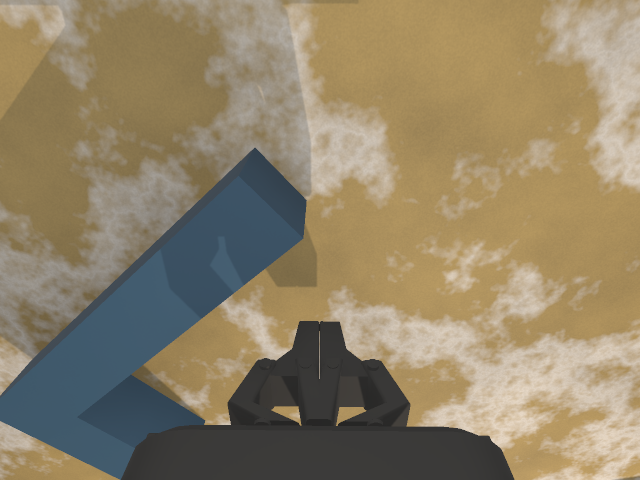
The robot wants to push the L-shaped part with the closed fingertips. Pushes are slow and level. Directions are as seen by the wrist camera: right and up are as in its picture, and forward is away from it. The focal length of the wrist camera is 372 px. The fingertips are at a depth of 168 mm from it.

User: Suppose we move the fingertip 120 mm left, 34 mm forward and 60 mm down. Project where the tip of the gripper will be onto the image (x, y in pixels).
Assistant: (97, 430)

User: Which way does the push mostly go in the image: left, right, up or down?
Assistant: left

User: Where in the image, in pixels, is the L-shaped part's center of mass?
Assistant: (135, 350)

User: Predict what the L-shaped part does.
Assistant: It slides, and turns clockwise by about 20° (seen from above).

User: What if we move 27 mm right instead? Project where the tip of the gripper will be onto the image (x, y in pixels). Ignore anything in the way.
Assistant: (378, 335)
